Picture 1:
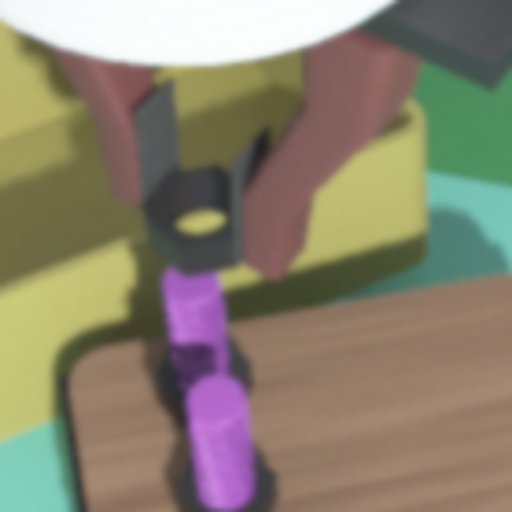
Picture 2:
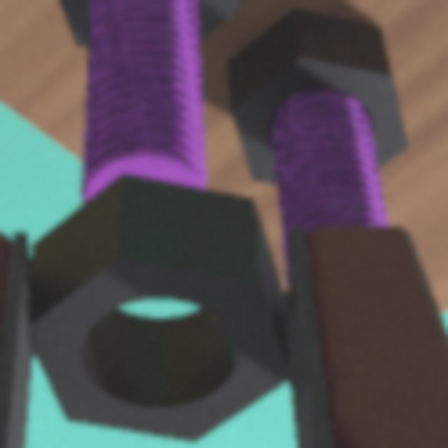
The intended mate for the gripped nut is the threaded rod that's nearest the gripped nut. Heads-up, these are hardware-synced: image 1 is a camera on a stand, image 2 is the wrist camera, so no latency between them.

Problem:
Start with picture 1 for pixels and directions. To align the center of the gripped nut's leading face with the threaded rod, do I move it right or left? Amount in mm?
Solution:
Left, 2.9 mm

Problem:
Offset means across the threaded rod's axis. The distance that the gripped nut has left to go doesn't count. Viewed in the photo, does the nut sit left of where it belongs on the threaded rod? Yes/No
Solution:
No

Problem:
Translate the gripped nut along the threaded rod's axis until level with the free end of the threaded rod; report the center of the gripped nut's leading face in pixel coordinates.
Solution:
(207, 271)

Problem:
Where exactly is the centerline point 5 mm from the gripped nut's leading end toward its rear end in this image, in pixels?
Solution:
(200, 218)

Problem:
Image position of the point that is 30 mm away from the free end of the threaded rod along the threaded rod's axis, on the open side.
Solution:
(177, 171)

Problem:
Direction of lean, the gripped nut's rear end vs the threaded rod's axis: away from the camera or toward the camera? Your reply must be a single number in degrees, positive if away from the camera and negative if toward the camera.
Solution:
0

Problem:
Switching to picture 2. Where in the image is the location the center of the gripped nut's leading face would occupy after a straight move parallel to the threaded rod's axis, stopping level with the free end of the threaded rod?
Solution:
(158, 171)

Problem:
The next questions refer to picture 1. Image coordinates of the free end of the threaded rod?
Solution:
(191, 280)

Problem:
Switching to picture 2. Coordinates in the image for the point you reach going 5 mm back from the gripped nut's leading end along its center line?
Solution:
(159, 316)

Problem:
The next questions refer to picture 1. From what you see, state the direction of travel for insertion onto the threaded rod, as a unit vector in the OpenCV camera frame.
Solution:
[0.04, 0.57, 0.82]

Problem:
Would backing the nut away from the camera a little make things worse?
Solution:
Yes

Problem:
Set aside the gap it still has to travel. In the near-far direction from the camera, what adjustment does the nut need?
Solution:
Move it nearer the camera.

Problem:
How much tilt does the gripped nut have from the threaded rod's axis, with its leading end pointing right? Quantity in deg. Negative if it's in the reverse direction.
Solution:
1

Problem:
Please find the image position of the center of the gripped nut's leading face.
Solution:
(203, 236)

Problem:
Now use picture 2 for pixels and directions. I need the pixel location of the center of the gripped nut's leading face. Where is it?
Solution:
(159, 264)

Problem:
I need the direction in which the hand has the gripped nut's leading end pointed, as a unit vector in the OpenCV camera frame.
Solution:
[0.01, -0.60, 0.80]

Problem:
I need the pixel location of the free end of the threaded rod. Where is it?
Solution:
(143, 201)
